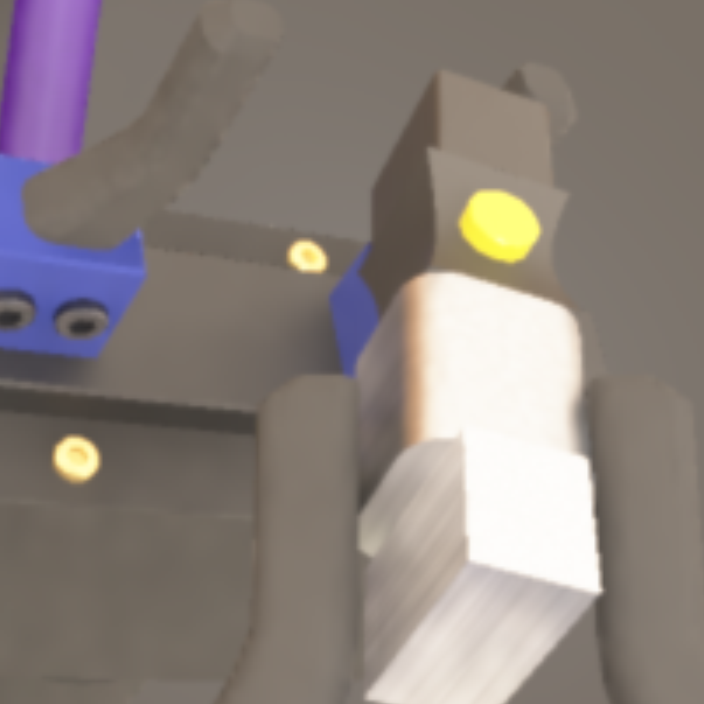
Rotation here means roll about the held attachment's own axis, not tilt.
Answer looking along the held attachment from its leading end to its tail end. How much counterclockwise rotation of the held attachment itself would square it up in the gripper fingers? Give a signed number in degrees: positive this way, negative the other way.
-23
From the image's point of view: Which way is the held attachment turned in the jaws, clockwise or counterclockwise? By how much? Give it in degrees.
Clockwise, 23 degrees
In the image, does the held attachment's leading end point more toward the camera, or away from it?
Away
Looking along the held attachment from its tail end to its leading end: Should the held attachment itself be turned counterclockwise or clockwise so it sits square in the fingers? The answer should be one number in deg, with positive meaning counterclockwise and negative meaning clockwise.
23
